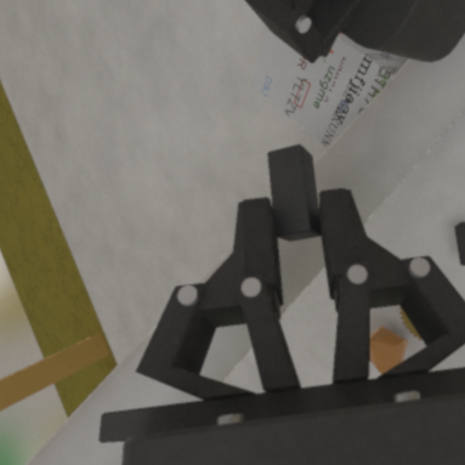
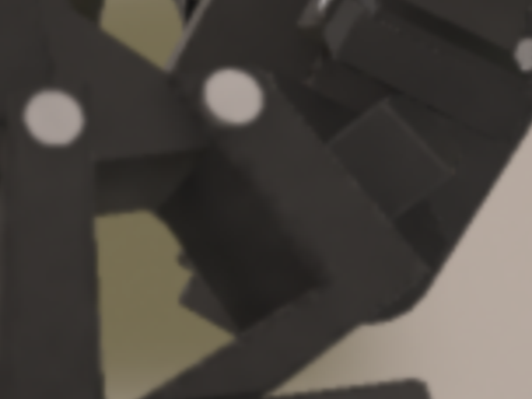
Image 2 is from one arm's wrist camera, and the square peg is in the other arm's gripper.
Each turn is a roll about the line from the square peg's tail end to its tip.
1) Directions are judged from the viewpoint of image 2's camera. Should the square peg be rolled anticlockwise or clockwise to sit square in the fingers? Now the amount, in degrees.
anticlockwise, 19.5 degrees
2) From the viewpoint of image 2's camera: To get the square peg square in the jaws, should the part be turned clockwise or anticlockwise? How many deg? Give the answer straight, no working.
anticlockwise, 19.5 degrees
